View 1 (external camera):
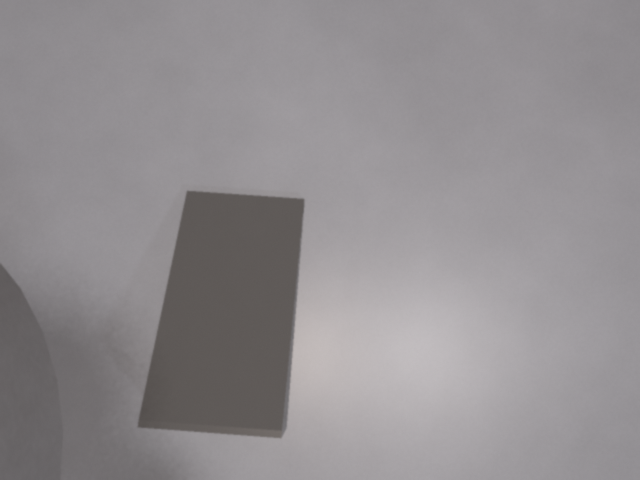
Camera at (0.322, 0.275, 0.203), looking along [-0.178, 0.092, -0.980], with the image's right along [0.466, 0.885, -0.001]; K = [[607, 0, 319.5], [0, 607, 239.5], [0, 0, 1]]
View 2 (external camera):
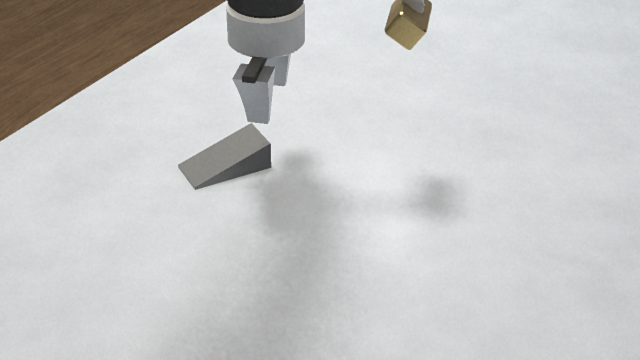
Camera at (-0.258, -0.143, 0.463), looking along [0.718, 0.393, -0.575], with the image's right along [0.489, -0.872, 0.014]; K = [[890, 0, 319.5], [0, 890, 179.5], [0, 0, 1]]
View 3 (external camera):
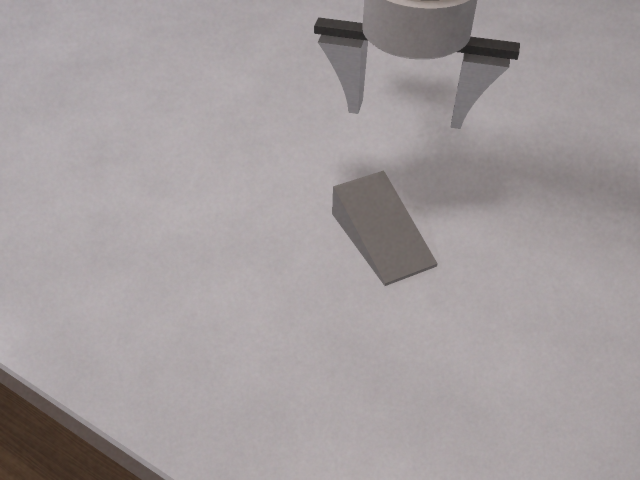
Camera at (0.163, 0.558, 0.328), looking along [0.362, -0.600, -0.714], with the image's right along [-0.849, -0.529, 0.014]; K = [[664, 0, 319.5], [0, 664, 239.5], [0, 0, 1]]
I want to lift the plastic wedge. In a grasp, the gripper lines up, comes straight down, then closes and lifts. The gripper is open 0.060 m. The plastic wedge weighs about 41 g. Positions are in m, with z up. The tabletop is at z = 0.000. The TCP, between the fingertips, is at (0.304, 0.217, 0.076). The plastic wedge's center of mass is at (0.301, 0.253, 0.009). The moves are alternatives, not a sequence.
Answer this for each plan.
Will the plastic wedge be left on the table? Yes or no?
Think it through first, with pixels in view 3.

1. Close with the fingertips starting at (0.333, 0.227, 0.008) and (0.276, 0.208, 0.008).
Open fingertips: (355, 185) and (436, 198)
Their height above the table: 0.008 m
Way in: clear.
The fingers overlap it by 0.019 m from their tips.
They only catch its edge, so the first finger pushes it aside.
Answer: Yes

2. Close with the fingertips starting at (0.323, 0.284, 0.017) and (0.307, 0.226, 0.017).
Open fingertips: (326, 227) and (387, 188)
Their height above the table: 0.017 m
Way in: a finger hits the plastic wedge at (384, 171).
Answer: Yes
